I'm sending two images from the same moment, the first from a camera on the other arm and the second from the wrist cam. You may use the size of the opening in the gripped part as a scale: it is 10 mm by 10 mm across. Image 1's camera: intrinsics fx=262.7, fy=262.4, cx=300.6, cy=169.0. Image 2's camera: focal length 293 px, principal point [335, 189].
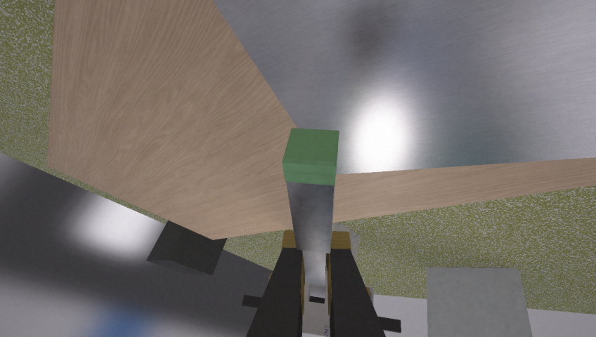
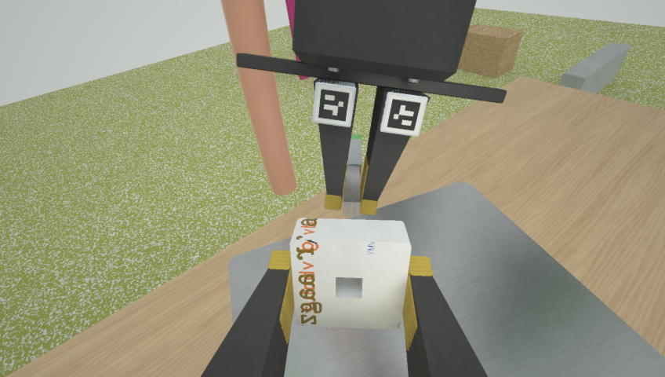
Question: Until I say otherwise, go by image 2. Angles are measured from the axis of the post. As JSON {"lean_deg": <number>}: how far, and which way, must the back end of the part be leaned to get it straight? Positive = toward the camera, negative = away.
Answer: {"lean_deg": -8}
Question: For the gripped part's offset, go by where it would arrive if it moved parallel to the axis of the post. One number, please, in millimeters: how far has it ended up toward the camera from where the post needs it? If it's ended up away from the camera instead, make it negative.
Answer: -1.9 mm
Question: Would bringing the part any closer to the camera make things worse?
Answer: No
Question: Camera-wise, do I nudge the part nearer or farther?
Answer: nearer
